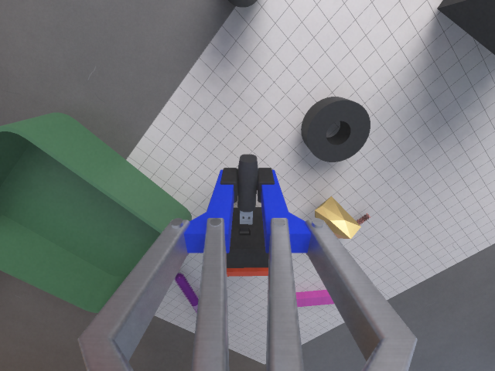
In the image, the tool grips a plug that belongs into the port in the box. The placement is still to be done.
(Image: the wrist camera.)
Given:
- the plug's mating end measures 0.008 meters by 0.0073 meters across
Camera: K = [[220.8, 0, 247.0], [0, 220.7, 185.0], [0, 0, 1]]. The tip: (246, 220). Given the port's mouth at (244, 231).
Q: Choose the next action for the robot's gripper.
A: Swing the plug's back end 4° farther from the camera, pivoting on its tip. Shift the plug 1.1 mm left and 2.7 mm farther from the camera. Then guide it straight in.
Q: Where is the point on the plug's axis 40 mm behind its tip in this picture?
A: (248, 166)
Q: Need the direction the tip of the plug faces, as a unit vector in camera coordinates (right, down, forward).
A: [-0.03, 0.84, 0.54]
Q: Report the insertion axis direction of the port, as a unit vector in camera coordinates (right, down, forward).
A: [0.00, 0.88, 0.48]
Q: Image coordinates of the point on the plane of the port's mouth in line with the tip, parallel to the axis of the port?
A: (246, 234)
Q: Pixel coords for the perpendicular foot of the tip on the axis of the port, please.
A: (244, 218)
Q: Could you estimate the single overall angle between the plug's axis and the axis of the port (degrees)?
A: 4°
